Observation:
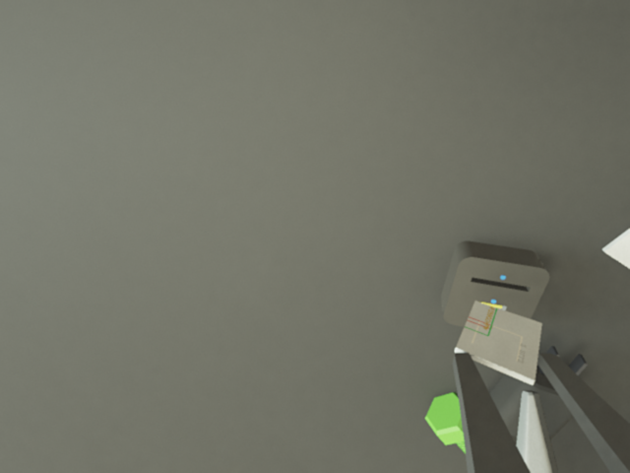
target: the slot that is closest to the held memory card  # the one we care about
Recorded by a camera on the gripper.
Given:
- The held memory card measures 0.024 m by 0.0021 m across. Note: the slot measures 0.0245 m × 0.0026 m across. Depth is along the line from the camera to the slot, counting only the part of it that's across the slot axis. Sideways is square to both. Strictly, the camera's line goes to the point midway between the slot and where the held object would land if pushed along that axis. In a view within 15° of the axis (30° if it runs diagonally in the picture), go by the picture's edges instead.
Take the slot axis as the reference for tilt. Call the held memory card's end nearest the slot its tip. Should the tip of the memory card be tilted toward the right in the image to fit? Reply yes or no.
no

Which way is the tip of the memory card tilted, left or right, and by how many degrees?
Right, 17 degrees

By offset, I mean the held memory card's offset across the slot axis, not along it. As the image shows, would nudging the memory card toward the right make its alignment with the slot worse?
No

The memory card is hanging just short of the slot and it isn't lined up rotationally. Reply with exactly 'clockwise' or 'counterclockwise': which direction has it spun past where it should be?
counterclockwise

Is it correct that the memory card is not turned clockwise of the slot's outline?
Yes

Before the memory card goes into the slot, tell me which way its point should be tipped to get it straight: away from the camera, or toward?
Toward

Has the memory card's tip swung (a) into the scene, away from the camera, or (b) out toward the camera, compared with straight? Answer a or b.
a

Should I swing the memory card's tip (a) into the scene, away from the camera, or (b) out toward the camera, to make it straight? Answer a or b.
b
